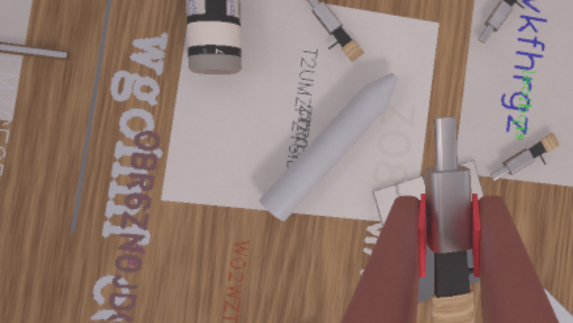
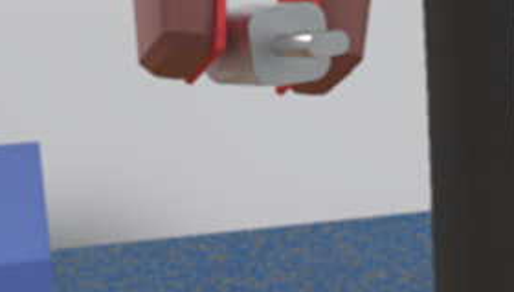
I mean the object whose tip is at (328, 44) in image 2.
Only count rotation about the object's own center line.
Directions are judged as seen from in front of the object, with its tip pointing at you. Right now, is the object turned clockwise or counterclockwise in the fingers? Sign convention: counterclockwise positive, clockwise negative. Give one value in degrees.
15
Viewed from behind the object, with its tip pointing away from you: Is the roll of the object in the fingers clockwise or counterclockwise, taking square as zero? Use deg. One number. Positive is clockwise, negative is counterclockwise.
15
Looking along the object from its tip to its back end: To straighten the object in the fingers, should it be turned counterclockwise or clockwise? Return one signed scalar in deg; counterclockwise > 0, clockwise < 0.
-15
